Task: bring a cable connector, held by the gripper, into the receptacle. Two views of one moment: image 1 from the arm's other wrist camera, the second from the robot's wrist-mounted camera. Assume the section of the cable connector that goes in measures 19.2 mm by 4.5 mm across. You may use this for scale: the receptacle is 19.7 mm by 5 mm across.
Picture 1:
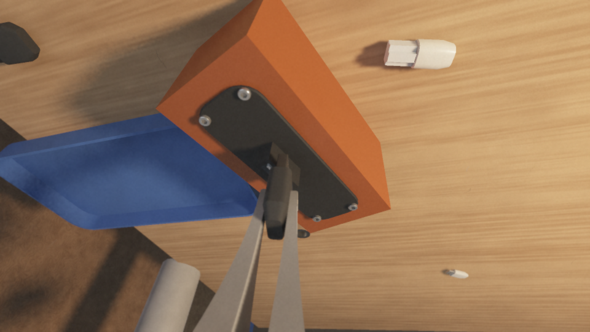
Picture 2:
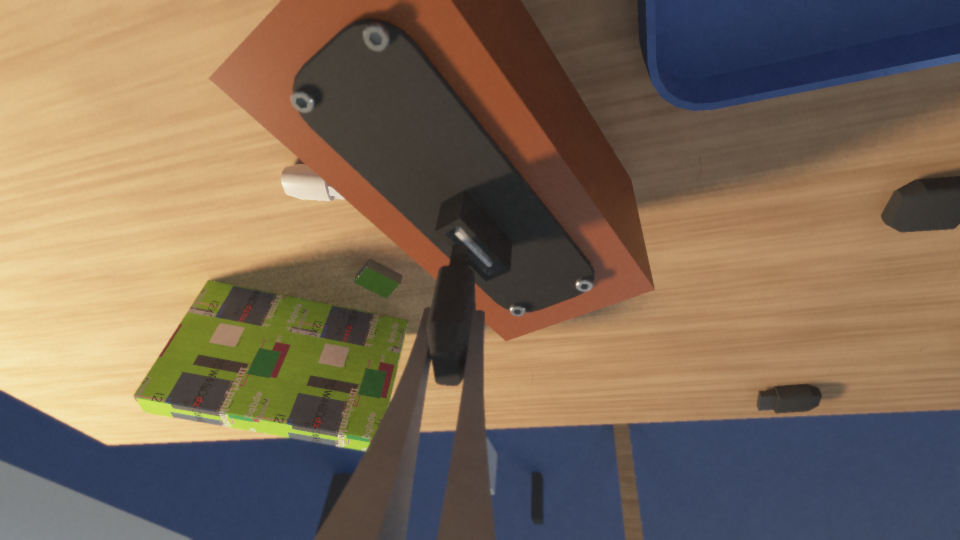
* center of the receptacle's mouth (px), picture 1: x=277, y=176
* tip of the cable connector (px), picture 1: x=284, y=168
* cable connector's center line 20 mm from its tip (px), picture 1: x=278, y=202
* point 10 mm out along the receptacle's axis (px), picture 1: x=274, y=192
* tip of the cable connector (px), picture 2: x=462, y=268
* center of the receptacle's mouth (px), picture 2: x=473, y=252
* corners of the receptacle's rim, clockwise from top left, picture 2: x=444, y=233, x=458, y=226, x=501, y=269, x=487, y=275
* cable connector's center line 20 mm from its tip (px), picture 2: x=453, y=324
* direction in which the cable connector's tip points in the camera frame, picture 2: [0.09, -0.73, 0.68]
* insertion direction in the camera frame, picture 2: [0.09, -0.73, 0.68]
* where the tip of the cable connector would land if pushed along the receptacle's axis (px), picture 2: x=462, y=268
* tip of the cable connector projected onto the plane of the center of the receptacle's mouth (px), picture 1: x=284, y=167
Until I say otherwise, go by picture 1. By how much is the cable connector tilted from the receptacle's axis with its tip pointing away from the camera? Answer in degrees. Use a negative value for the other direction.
0
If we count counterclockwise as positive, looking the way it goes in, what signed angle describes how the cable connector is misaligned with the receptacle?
-36°
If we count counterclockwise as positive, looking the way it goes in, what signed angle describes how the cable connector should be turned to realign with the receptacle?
36°
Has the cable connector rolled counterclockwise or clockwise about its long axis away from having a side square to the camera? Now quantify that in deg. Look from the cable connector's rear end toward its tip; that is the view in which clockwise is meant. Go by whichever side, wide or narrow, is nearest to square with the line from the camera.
8° counterclockwise
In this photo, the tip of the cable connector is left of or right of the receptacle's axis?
right
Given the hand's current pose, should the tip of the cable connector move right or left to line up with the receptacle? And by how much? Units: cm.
0.25 cm left
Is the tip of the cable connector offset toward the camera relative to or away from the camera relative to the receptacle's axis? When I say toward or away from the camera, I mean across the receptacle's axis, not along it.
toward
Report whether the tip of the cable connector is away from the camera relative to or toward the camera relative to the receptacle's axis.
toward
